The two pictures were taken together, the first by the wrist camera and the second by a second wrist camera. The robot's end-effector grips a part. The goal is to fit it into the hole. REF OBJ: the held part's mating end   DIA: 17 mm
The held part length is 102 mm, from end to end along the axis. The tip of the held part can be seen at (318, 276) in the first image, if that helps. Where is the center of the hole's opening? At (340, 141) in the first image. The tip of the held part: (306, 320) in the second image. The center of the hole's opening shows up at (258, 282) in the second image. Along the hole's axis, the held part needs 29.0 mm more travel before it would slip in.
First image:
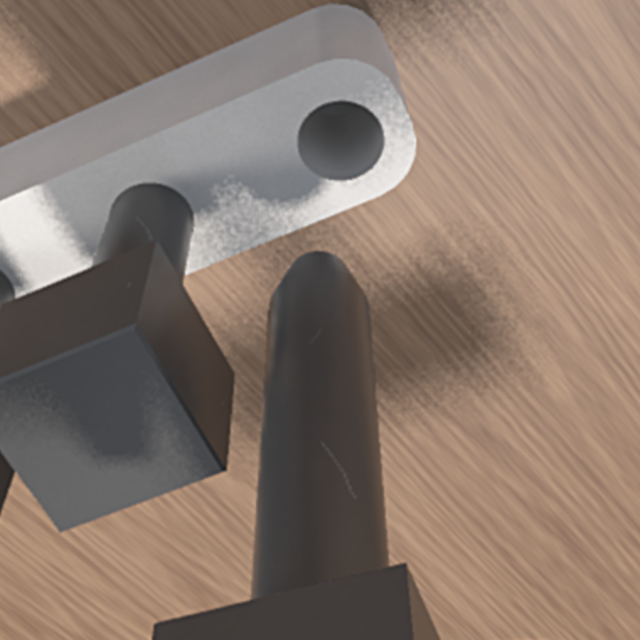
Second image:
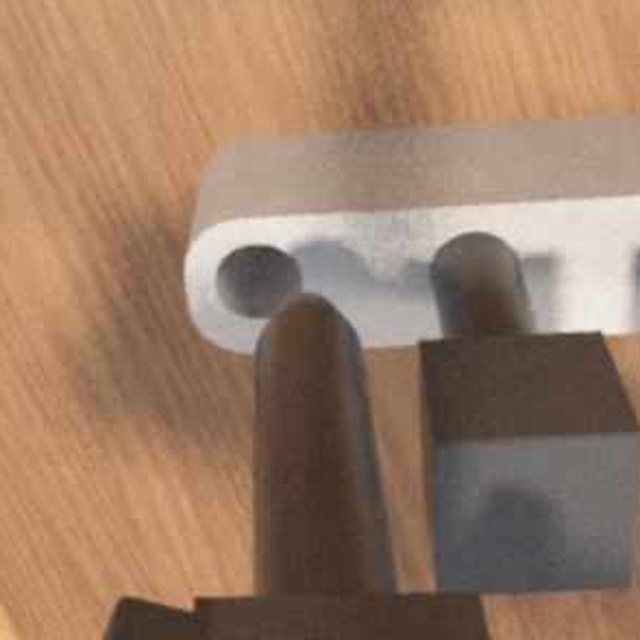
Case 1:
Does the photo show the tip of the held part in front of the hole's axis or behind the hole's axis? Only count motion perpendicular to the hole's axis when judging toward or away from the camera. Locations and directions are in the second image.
in front

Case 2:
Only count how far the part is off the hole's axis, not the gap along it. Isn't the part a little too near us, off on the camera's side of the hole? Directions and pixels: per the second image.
Yes

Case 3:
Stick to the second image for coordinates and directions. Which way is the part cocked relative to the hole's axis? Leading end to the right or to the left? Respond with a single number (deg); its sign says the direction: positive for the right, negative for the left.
-2

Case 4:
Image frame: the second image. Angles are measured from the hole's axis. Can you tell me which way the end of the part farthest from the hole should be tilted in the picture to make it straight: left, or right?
Left

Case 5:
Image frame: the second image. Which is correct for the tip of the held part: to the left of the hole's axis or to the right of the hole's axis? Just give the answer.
right

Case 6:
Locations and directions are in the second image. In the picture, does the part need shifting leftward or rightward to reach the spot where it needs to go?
It needs shifting leftward.

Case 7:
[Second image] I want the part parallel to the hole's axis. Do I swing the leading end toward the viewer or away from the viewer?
toward

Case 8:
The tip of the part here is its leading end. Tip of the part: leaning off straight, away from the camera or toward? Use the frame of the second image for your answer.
Away
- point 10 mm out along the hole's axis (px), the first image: (343, 162)
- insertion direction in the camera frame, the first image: [-0.01, -0.41, 0.91]
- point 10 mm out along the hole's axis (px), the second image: (256, 310)
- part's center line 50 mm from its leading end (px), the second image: (320, 523)
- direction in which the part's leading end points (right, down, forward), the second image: [-0.05, -0.35, 0.94]
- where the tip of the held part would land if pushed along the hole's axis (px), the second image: (306, 234)
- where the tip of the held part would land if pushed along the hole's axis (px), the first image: (315, 202)

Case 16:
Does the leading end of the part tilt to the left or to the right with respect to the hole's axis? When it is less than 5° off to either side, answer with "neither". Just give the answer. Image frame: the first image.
neither

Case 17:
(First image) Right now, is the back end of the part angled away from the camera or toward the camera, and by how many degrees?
Away from the camera, 4 degrees

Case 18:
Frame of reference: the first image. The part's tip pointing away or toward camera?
toward
